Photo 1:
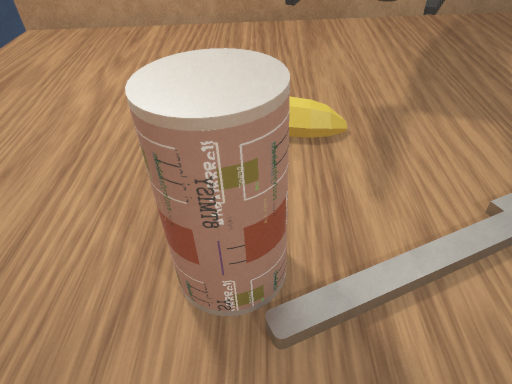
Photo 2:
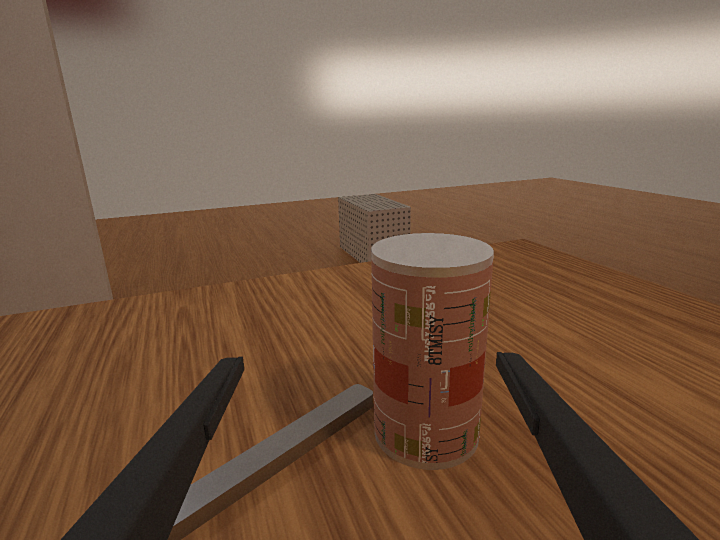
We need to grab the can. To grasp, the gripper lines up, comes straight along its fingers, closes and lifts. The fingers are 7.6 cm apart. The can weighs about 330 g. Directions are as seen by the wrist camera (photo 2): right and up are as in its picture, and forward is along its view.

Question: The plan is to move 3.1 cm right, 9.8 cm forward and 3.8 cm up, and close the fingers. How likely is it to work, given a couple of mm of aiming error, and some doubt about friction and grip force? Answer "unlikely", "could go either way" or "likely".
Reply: could go either way

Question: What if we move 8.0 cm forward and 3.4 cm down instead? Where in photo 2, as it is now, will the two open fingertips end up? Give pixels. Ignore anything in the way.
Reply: [287, 397] and [444, 395]

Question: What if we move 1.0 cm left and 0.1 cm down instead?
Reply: [212, 365] and [464, 361]
